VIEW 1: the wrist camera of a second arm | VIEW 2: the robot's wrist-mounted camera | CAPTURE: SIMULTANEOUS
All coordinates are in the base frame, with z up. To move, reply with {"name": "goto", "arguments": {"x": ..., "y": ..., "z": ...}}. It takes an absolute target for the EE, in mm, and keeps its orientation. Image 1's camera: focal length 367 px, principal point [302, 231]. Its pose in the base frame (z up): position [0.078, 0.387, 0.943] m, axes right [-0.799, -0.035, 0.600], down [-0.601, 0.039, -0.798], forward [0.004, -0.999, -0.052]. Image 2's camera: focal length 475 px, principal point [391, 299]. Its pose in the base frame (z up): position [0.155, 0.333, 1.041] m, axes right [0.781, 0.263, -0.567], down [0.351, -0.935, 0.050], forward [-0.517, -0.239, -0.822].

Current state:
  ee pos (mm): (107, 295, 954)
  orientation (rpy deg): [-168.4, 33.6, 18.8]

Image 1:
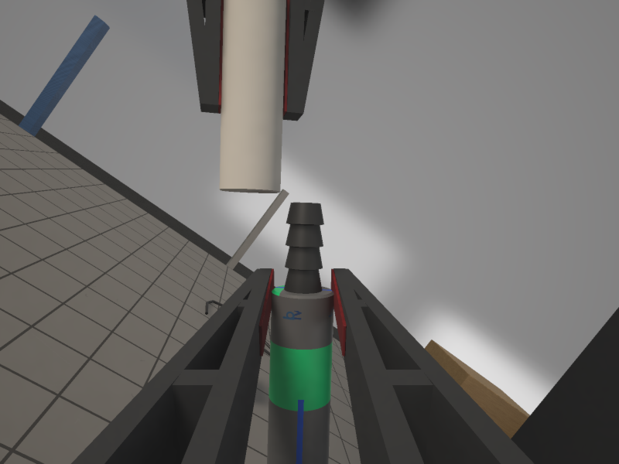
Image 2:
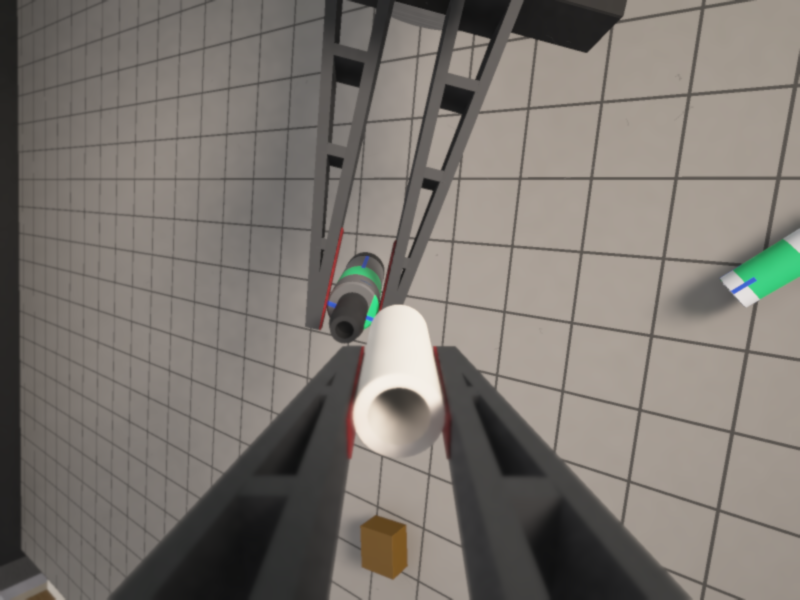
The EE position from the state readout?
(107, 295, 954)

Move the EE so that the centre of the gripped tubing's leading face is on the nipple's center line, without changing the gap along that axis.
{"name": "goto", "arguments": {"x": 96, "y": 291, "z": 962}}
